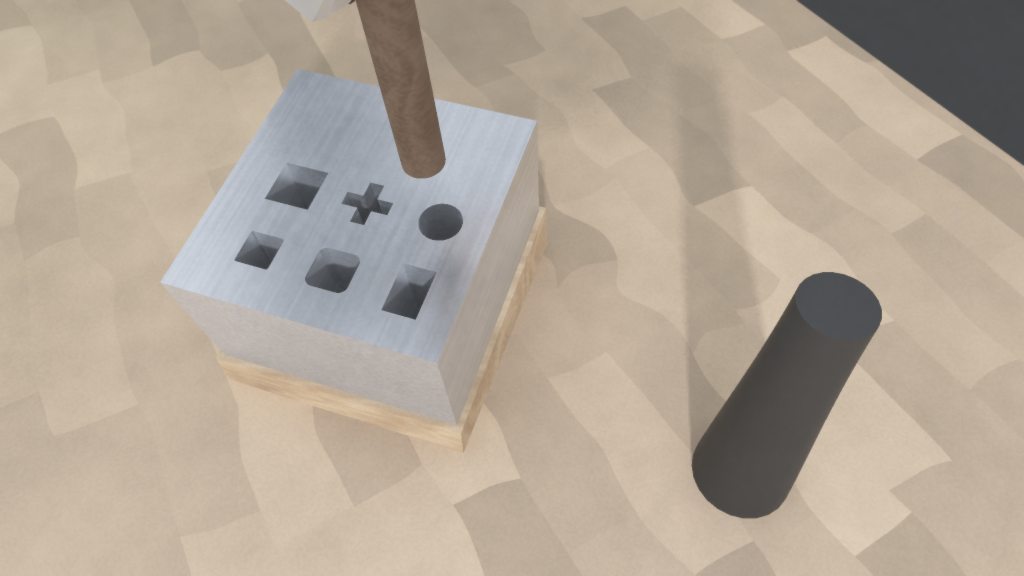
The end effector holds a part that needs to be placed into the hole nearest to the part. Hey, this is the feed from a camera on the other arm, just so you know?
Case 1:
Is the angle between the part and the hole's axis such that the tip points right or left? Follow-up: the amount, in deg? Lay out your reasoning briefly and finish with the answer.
Tip at [424, 164]
30 mm back along its center line: [397, 50]
If it were straight, that would be at [398, 49]
The difference has a component of 1.1 px left
At about 5.96 px/mm, that's 1.1 / 5.96 = 0.2 mm
Its back end leans asin(0.2 / 30) = 0° that way
Answer: 0°

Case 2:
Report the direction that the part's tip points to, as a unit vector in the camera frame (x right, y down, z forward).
[0.05, 0.50, 0.87]

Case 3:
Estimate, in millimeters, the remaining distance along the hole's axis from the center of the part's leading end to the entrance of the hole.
21.1 mm

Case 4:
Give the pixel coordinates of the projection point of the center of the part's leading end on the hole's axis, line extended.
[427, 162]

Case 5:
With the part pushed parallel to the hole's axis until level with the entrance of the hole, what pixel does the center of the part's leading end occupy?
[437, 223]
